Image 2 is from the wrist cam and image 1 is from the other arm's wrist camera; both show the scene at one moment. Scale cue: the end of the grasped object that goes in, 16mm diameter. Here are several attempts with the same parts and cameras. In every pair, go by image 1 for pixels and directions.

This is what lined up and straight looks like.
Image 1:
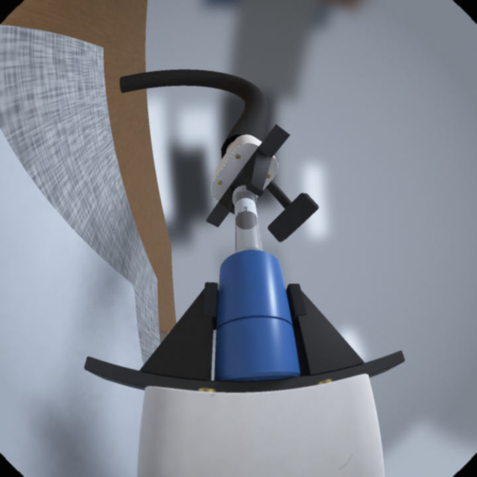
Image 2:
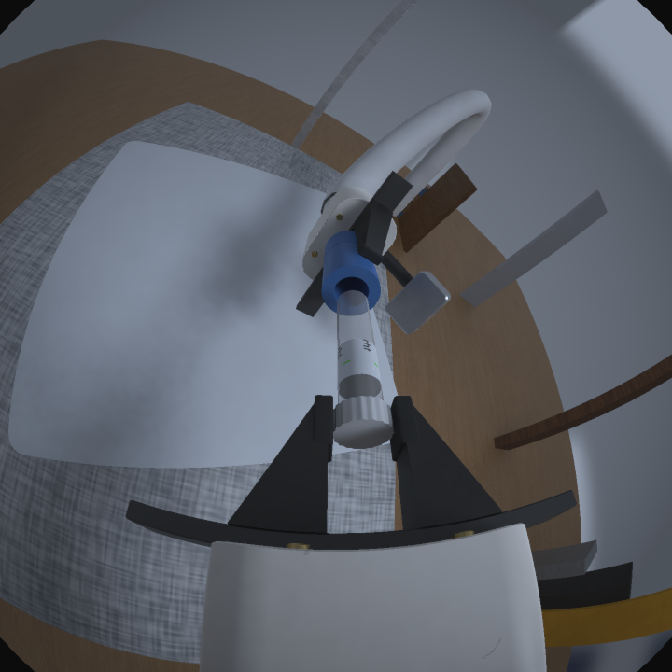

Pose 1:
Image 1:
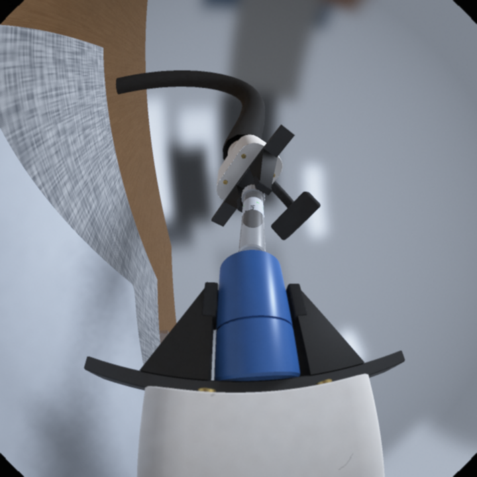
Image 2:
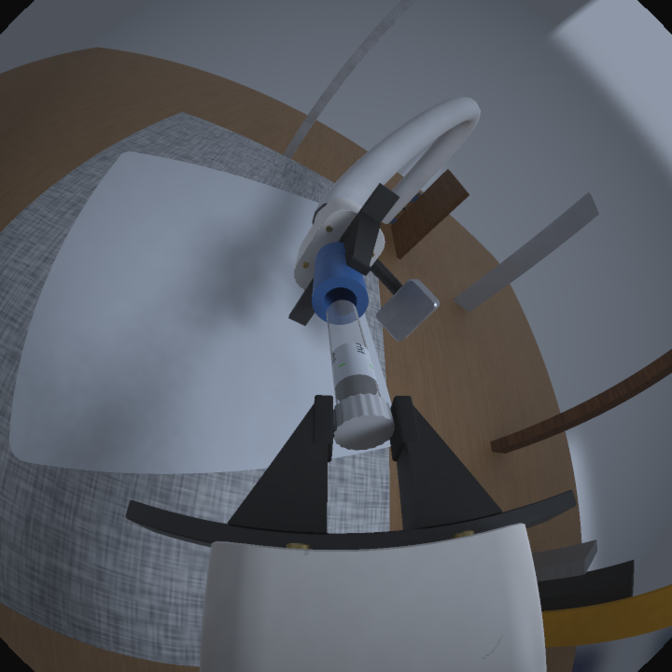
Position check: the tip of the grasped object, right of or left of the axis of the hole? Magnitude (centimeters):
Right, 0.2 cm
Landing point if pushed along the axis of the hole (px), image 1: (253, 273)

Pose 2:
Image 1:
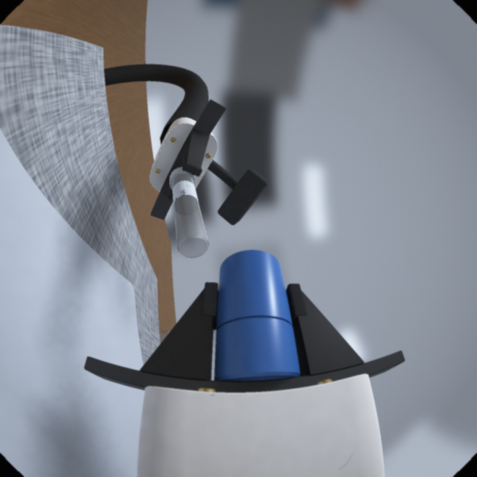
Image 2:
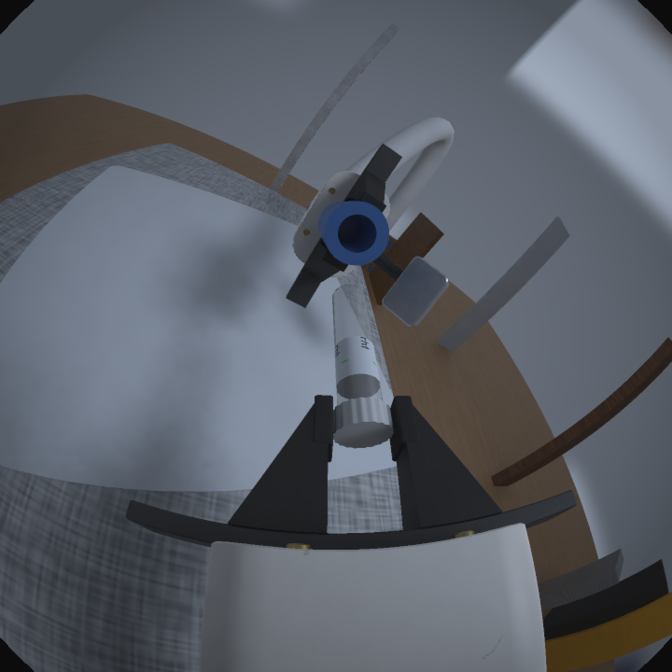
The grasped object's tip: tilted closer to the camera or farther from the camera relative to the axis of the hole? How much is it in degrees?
Farther, 5°
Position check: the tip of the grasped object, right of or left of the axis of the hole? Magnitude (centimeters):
Left, 3.0 cm
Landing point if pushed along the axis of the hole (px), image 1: (192, 252)

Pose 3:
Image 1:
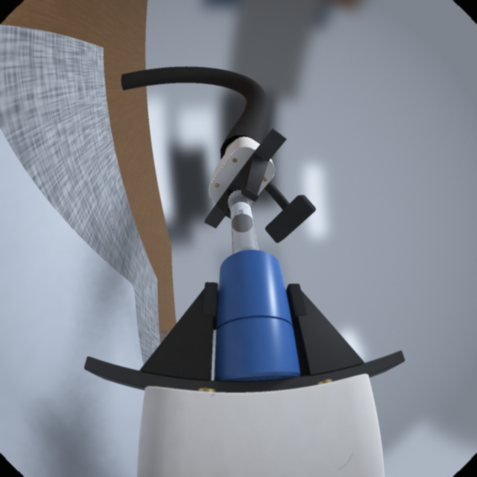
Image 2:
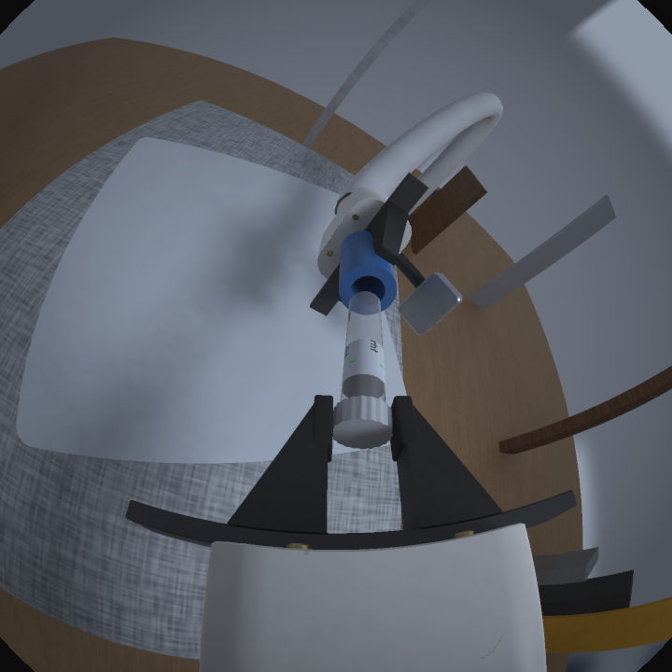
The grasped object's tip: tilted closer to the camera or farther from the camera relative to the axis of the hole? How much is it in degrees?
Closer, 3°
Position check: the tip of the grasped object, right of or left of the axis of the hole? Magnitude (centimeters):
Left, 0.2 cm
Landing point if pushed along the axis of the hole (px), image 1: (247, 274)

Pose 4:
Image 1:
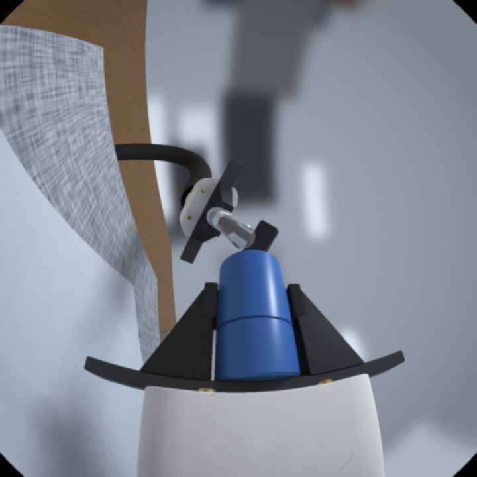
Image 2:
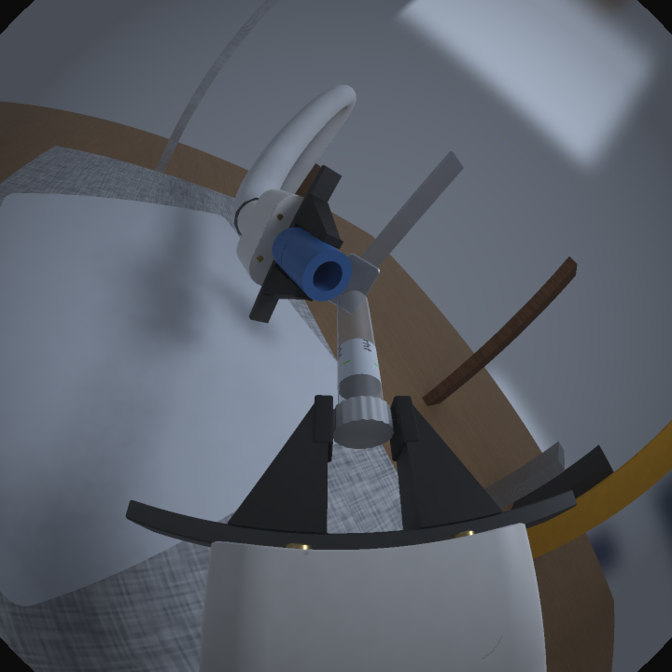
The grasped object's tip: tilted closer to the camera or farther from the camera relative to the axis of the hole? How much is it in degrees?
Closer, 22°
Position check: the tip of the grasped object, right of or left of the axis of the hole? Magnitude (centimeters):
Left, 0.3 cm
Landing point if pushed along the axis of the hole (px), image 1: (245, 270)
